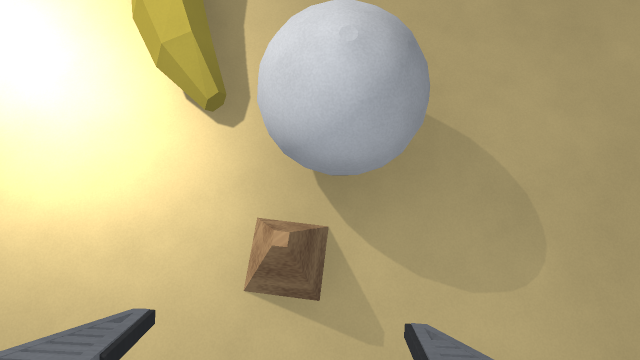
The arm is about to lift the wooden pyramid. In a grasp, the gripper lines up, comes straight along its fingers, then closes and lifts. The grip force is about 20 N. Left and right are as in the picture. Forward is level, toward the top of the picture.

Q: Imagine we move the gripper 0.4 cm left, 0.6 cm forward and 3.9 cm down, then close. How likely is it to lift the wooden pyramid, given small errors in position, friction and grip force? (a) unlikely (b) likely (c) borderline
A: a
